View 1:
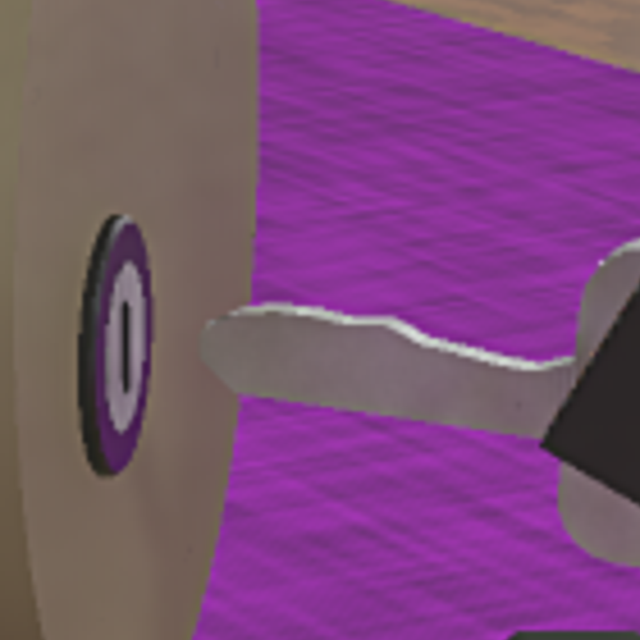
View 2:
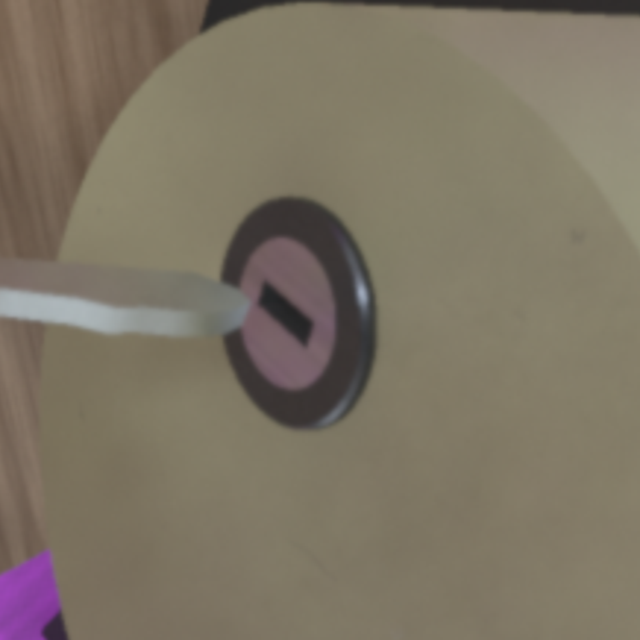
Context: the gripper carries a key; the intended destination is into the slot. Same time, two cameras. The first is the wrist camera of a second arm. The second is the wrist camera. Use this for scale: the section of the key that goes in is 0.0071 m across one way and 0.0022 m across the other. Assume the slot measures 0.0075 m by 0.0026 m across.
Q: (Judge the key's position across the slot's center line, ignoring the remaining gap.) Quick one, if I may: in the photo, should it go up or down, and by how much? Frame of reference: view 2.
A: Down, 0.8 mm
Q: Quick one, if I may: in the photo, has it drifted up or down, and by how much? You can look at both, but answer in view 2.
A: Up, 0.8 mm
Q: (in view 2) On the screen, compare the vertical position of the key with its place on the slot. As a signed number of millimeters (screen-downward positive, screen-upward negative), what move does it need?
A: +0.8 mm
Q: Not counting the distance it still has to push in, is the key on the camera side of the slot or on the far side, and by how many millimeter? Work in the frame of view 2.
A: On the camera side, 2.3 mm.
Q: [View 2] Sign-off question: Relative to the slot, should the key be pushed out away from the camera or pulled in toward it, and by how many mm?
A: Out away from the camera, 2.3 mm
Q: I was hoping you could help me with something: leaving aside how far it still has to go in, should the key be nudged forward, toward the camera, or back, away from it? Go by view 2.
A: back
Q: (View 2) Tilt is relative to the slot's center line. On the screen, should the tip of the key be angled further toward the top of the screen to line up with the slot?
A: Yes
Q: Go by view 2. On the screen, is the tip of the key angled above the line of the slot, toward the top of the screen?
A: No
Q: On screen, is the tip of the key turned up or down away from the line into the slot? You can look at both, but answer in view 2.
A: down
